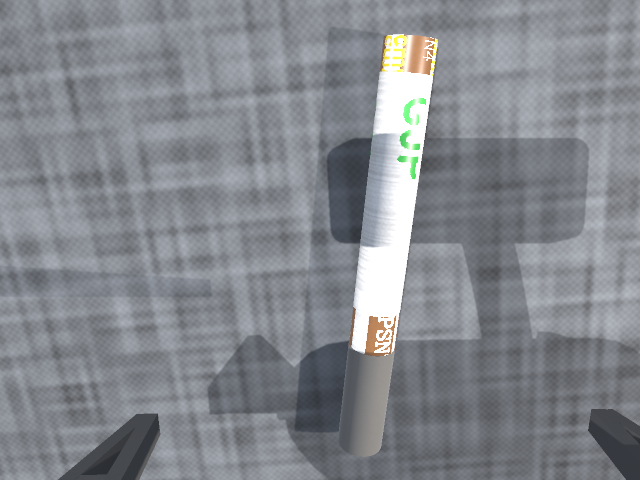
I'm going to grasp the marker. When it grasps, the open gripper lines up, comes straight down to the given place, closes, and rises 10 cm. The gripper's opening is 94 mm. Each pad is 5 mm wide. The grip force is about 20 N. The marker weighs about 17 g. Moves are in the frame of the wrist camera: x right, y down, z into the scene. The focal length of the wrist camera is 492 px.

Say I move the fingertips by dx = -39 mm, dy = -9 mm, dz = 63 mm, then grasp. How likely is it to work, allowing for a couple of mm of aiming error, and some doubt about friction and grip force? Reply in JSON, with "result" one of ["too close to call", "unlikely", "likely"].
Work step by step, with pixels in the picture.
Open fingertips: (106, 331) and (376, 328)
Their height above the table: 8 mm
Way in: a finger hits the marker at (379, 331).
Answer: {"result": "unlikely"}
